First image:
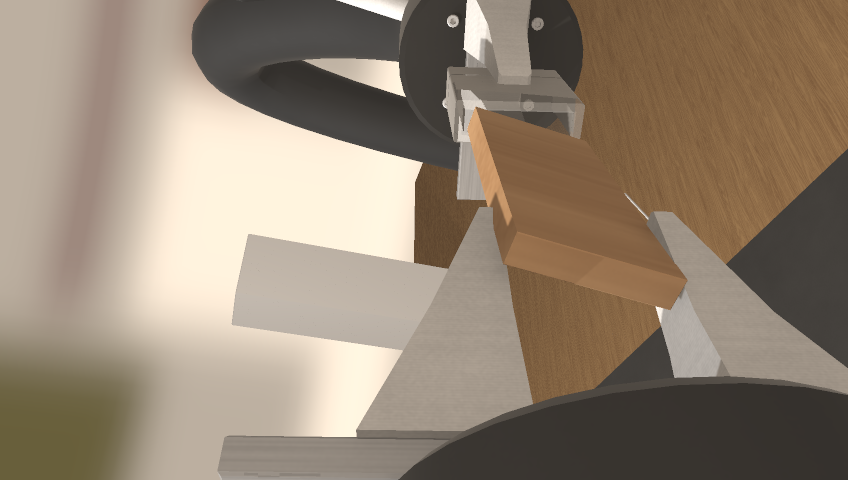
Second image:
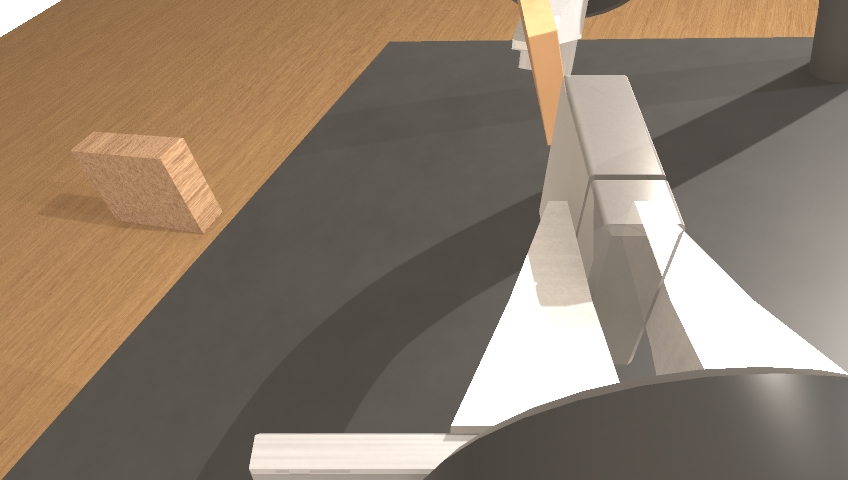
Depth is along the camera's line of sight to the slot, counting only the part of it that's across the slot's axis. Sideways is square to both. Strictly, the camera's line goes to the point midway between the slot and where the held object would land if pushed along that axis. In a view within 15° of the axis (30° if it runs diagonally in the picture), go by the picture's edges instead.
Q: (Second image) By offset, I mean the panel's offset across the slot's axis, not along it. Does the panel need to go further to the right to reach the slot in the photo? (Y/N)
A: Y

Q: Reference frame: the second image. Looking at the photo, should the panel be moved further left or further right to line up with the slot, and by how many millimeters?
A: Further right, 2.8 mm

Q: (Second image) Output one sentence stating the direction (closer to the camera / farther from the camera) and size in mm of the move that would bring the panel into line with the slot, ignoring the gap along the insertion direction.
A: Move it 2.4 mm farther from the camera.

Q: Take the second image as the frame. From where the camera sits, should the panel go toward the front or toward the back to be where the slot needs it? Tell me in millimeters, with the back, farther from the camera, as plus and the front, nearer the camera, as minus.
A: +2.4 mm
